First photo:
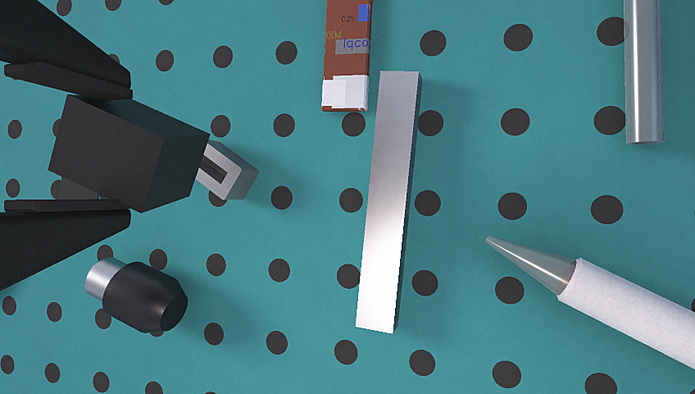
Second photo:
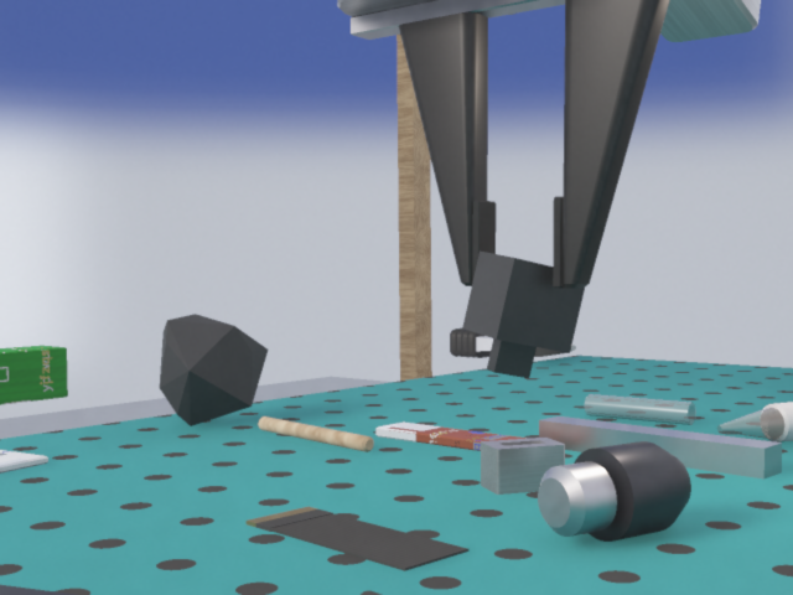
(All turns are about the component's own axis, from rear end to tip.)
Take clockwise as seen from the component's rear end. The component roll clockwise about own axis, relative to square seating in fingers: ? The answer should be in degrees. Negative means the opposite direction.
24

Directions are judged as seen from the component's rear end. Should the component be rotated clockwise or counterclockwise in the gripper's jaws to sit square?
Counterclockwise
